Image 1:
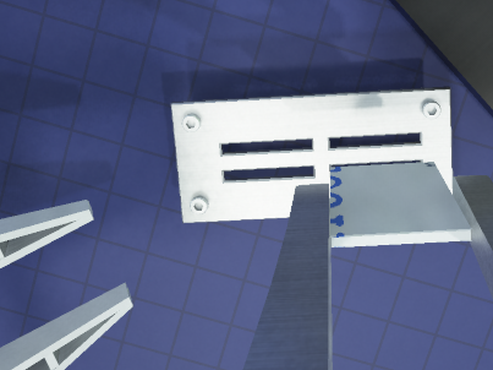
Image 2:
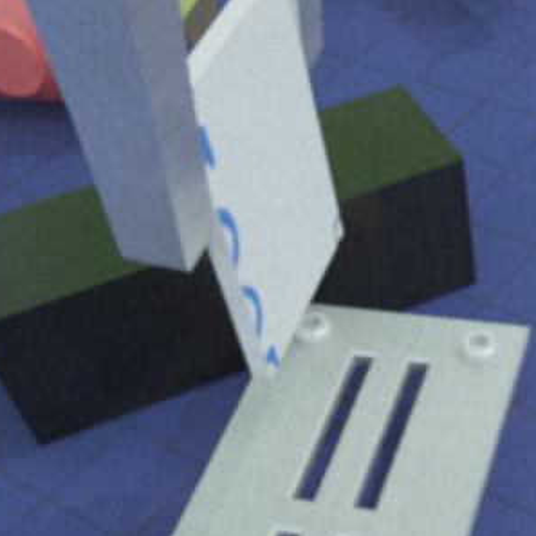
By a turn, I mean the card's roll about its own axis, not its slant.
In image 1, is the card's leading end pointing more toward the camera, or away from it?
away
